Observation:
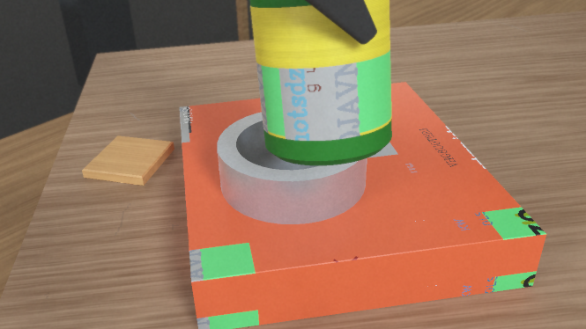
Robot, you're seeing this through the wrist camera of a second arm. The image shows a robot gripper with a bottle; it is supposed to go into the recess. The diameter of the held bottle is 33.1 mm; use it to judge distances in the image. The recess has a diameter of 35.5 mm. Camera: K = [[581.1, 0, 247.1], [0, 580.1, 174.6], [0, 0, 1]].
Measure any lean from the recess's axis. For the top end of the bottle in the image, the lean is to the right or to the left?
left

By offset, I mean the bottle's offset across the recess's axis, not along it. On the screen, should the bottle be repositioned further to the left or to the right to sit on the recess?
It should be repositioned further to the left.

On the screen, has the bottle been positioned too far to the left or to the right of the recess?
It has been positioned too far to the right.

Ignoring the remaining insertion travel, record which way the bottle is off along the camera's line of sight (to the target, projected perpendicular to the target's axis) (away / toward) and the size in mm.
Toward, 27.4 mm

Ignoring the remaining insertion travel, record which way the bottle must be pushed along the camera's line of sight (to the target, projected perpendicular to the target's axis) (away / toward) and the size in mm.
Away, 27.4 mm

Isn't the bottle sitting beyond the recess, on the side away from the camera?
No

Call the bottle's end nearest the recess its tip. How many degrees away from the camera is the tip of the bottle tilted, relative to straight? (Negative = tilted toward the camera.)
-10°

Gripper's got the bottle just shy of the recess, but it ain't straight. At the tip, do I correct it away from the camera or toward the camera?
Away

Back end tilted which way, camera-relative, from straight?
Away from the camera.
